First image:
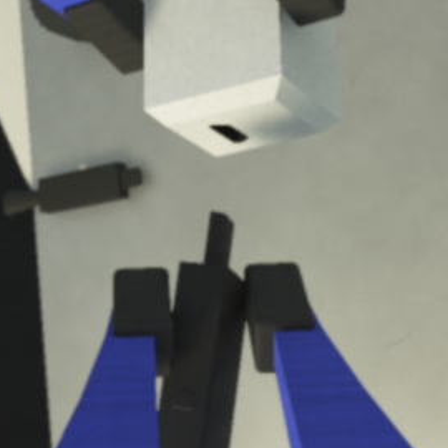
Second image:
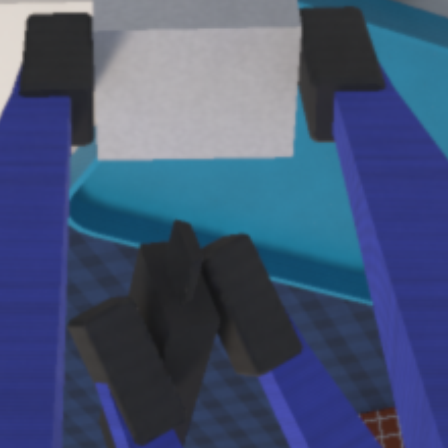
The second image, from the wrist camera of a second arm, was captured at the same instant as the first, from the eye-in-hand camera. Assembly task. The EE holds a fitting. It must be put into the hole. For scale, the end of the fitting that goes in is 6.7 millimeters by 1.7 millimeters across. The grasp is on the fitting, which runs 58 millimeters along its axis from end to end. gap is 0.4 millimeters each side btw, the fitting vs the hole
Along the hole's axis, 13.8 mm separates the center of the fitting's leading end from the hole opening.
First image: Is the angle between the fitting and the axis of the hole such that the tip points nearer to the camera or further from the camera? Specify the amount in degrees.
Nearer, 4°
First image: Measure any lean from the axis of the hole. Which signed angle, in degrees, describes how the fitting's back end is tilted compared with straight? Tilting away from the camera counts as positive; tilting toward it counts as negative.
+4°
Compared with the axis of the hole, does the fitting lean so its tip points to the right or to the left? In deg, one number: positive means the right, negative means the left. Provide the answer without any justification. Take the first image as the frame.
9
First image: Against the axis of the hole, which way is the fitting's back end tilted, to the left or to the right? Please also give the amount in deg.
Left, 9°
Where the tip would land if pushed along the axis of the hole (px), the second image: (191, 151)
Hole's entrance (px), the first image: (230, 133)
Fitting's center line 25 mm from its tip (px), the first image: (196, 419)
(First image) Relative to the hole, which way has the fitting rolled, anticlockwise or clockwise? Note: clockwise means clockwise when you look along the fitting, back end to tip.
Clockwise
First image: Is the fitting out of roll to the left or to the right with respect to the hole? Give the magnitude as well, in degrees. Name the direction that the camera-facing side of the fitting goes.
Right, 15°
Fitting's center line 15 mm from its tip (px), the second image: (167, 326)
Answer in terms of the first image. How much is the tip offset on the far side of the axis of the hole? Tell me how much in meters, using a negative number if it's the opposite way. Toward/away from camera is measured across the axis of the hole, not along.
-0.006
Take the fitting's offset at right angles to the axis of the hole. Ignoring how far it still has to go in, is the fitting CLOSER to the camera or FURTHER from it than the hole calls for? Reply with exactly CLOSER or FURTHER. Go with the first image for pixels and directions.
CLOSER
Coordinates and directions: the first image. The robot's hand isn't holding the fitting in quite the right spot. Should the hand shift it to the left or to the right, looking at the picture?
It should shift it to the right.
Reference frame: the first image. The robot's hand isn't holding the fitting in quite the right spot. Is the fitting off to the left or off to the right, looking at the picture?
It's off to the left.
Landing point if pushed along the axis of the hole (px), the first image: (221, 116)
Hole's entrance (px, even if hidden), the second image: (171, 113)
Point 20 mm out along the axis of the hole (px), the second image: (170, 238)
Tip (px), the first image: (223, 218)
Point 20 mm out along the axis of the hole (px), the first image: (233, 279)
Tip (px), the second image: (190, 239)
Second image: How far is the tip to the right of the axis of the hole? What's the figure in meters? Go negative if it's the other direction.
0.002
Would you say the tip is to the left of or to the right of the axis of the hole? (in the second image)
Right
